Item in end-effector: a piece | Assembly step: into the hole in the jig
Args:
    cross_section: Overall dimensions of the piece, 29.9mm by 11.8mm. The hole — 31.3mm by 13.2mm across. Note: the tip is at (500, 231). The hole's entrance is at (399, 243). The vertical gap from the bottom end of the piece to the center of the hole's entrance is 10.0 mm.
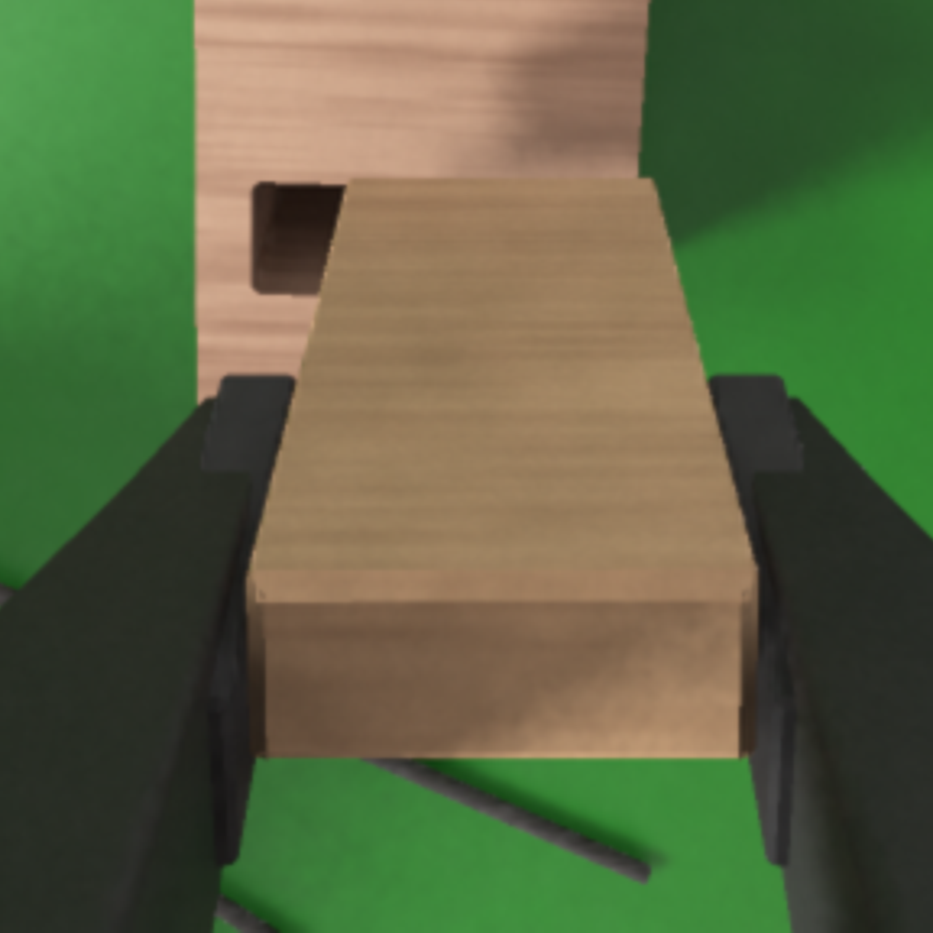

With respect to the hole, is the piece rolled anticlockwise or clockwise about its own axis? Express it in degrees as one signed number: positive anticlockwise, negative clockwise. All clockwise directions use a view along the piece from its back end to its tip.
2
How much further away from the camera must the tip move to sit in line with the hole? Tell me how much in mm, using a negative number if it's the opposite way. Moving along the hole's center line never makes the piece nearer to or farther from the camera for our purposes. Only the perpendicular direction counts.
7.8
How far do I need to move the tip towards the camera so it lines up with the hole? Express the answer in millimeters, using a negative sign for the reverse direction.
-7.8
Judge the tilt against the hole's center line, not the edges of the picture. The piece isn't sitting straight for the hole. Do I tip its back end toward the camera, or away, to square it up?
Away
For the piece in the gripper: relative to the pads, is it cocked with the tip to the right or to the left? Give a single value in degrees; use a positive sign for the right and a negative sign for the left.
0
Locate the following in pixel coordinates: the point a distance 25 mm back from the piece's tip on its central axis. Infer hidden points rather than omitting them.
(501, 347)
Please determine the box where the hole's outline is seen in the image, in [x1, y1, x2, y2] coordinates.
[250, 181, 550, 304]
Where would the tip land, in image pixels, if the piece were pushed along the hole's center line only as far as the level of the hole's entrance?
(500, 182)
